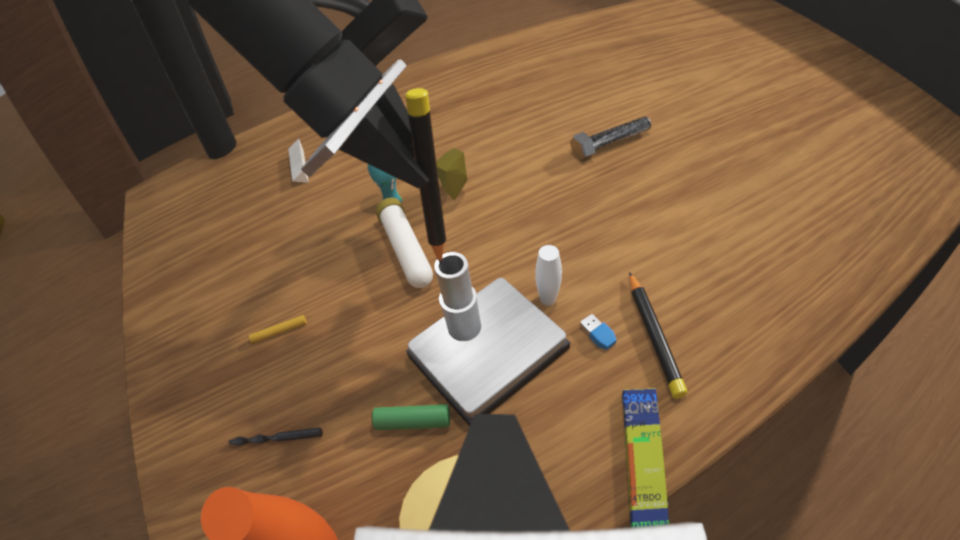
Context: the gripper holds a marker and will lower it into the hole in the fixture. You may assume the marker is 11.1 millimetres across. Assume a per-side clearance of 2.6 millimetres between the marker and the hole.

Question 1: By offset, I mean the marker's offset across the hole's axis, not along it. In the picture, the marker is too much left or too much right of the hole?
Too much left

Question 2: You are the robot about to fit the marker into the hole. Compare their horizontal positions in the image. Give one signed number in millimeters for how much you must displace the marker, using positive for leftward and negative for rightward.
-6.1 mm

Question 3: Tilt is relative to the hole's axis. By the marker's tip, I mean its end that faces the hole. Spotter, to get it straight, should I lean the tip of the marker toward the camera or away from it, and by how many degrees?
Away from the camera, 8°

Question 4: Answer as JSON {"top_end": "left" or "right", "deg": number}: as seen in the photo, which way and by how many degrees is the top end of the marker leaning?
{"top_end": "right", "deg": 3}
